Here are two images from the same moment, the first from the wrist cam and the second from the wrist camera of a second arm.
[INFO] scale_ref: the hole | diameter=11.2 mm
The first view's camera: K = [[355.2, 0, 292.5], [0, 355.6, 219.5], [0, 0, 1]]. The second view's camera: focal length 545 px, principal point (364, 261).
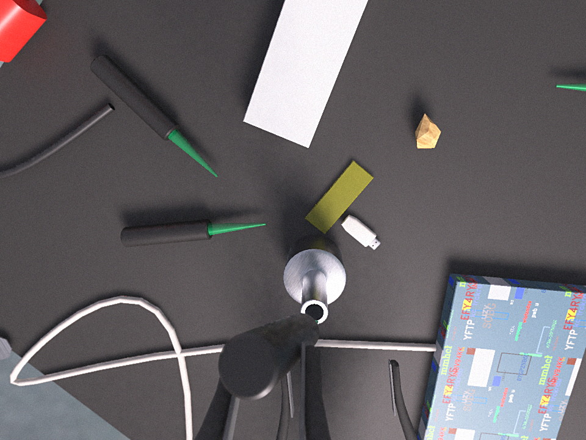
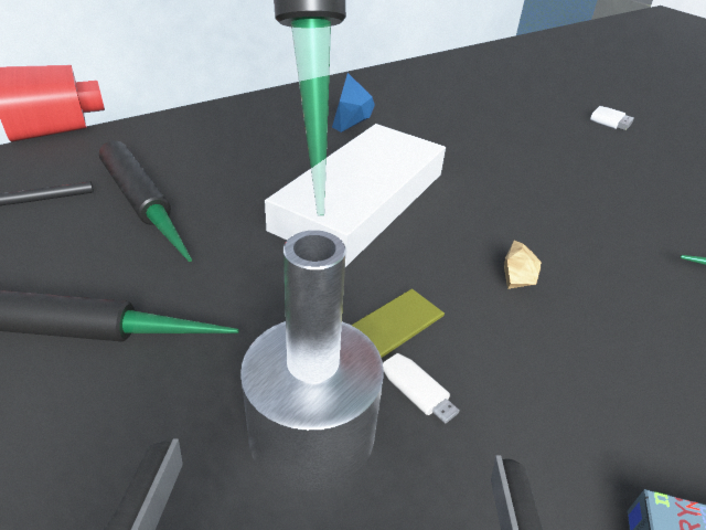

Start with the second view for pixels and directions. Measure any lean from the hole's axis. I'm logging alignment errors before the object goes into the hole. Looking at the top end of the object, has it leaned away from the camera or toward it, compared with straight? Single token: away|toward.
away
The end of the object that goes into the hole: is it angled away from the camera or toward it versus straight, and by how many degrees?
Toward the camera, 26°
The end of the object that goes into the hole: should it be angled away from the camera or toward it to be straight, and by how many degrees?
Away from the camera, 26°
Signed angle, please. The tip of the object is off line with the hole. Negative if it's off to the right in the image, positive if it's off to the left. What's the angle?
-4°
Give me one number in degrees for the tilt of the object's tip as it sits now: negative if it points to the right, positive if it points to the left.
-4°
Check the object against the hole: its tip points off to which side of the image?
Right
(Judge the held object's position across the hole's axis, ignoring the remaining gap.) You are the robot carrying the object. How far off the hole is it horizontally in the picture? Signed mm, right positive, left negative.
+1.4 mm
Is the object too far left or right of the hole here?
right
